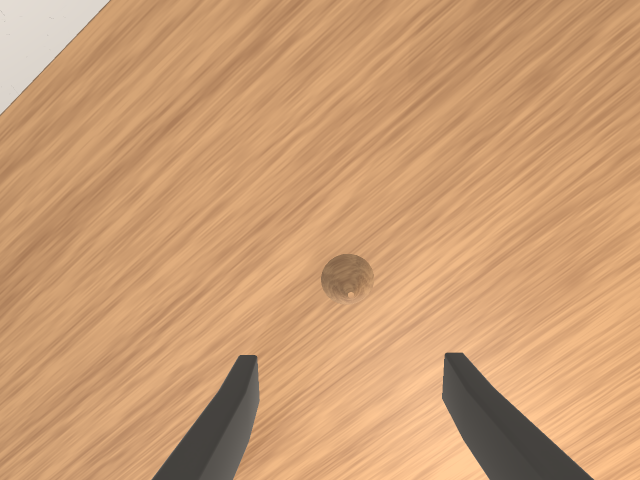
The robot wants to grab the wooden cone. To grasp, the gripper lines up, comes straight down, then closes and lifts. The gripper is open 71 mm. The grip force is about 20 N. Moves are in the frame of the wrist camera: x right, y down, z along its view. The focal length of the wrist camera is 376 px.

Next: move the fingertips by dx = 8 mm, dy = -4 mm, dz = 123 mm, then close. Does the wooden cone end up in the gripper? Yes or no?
No

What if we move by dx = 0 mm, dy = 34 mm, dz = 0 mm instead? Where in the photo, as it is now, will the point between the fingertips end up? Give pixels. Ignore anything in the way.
(350, 467)

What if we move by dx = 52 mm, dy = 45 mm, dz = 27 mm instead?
(459, 455)

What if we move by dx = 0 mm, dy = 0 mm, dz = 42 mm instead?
(343, 347)

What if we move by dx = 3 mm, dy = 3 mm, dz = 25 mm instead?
(352, 363)
